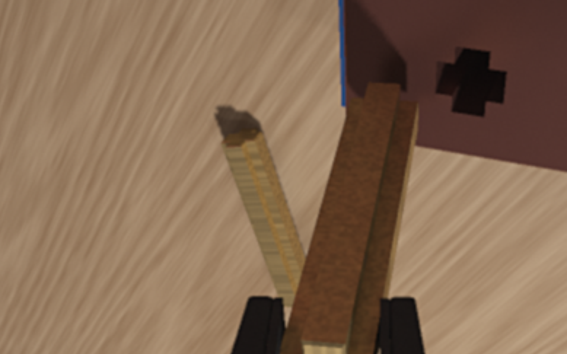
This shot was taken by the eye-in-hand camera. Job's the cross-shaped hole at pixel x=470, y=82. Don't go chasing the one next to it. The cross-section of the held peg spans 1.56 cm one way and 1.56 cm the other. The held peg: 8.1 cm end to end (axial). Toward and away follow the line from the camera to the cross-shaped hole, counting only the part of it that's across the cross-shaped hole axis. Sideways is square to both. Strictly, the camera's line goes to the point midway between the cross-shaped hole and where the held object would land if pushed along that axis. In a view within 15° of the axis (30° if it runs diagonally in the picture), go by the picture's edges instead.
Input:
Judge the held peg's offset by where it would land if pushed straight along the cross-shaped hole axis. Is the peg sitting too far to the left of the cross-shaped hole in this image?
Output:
Yes
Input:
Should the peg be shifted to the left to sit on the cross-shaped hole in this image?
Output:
No
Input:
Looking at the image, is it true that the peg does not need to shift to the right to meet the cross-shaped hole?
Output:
No
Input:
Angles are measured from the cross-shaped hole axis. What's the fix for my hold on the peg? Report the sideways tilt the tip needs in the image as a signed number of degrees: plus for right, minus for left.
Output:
12°
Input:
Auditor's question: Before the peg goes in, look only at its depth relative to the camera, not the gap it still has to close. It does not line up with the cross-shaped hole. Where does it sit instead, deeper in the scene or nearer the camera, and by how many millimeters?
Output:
Deeper in the scene, 13.4 mm
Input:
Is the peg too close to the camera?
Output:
No.
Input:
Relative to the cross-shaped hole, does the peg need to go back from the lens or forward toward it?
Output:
Forward toward the lens, 13.4 mm.
